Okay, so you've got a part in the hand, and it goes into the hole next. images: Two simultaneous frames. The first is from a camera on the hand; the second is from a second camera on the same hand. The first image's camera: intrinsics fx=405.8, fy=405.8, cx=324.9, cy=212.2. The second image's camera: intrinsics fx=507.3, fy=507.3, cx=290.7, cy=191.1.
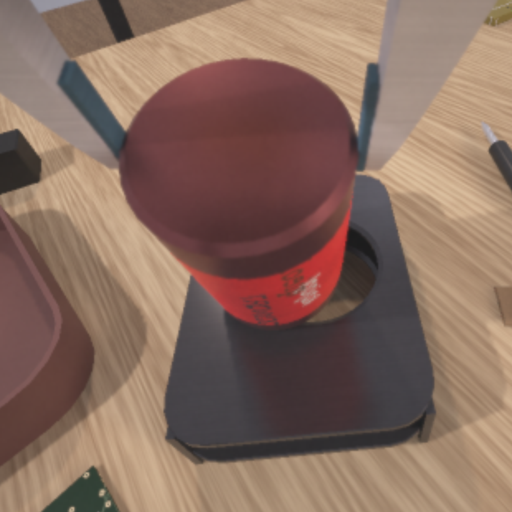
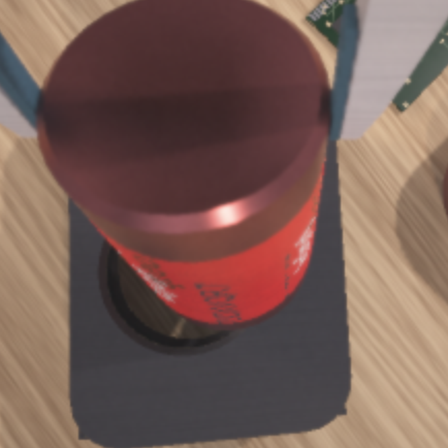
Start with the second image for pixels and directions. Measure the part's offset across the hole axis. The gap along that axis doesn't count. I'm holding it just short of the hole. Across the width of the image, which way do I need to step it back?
To the left.
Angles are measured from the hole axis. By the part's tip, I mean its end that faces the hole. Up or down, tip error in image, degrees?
Down 19°
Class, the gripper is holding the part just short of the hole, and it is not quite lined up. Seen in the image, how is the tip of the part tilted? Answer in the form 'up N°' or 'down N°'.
down 19°
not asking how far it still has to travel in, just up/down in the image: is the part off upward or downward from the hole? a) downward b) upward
b
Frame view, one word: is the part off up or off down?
up
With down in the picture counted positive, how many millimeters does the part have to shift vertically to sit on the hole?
5.7 mm
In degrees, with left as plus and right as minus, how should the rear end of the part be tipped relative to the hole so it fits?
-5°
